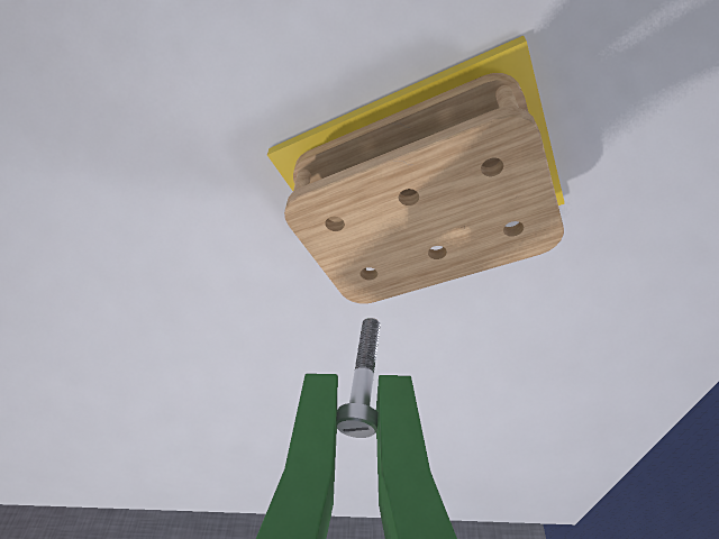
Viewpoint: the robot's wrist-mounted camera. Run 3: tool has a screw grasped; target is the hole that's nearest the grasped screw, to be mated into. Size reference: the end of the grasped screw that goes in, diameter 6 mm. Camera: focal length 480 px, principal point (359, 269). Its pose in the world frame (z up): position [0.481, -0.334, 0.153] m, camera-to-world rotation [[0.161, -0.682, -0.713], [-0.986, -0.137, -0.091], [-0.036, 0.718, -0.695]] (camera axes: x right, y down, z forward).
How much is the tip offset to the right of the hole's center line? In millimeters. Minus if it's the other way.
1.3
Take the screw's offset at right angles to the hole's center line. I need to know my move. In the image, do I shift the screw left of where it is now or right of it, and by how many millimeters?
Left of it, 1.3 mm
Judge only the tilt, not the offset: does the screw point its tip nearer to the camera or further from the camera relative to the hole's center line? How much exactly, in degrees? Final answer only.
1° nearer
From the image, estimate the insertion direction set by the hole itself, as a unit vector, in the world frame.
[0.00, 0.00, -1.00]
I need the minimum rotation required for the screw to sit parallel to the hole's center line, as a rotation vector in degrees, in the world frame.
[5, 2, 0]
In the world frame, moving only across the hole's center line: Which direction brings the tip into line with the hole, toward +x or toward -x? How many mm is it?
6.6 mm -x
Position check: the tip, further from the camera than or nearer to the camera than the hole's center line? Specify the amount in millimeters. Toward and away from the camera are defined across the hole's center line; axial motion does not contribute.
6.5 mm nearer
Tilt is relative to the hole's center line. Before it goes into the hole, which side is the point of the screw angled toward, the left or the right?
It's angled toward the right.
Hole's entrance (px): (368, 273)
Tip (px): (371, 322)
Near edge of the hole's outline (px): (369, 267)
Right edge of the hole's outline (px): (377, 274)
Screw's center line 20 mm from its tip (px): (363, 378)
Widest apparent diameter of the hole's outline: 18 px
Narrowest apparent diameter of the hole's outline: 12 px
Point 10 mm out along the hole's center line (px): (368, 294)
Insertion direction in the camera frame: [0.04, -0.72, 0.70]
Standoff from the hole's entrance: 27.6 mm
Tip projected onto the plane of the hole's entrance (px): (372, 261)
